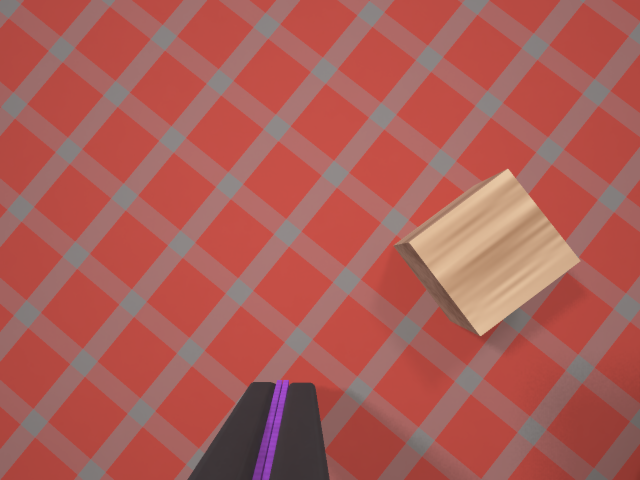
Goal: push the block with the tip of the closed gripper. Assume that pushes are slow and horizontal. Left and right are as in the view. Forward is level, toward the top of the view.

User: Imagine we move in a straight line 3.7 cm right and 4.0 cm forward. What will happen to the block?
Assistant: It slides, and turns clockwise by about 40° (seen from above).
